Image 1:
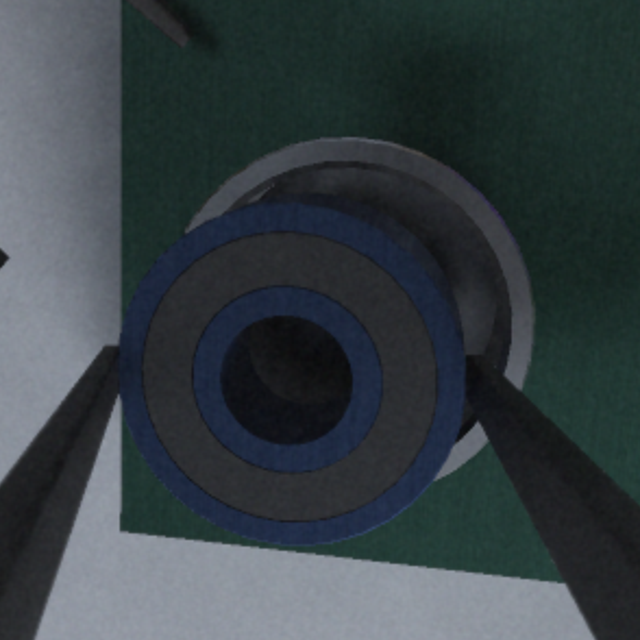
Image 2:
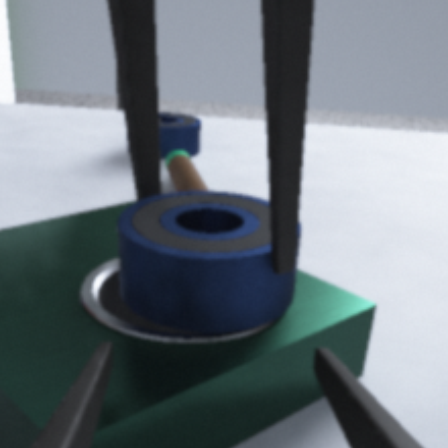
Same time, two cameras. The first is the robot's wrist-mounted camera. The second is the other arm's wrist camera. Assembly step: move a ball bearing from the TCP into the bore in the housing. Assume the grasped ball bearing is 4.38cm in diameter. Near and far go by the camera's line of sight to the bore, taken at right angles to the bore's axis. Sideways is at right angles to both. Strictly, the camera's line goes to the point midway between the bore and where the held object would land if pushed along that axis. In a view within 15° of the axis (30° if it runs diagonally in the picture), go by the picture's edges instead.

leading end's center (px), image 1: [306, 347]
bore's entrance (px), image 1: [343, 327]
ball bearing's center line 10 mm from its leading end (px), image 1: [295, 365]
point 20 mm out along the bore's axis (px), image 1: [327, 366]
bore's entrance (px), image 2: [185, 288]
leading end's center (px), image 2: [207, 287]
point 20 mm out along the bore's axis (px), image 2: [187, 213]
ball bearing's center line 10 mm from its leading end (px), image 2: [208, 251]
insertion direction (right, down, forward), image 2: [-0.04, 0.87, 0.49]
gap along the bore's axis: 1.1 mm
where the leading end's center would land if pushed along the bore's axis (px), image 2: [207, 291]
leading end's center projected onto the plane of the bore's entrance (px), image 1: [307, 345]
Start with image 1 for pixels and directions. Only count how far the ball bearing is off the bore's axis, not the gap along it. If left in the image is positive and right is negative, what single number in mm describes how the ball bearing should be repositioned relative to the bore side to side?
-3.5 mm
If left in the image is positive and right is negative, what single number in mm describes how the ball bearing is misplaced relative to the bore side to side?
+3.5 mm
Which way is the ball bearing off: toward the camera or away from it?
Away from the camera, 4.7 mm.
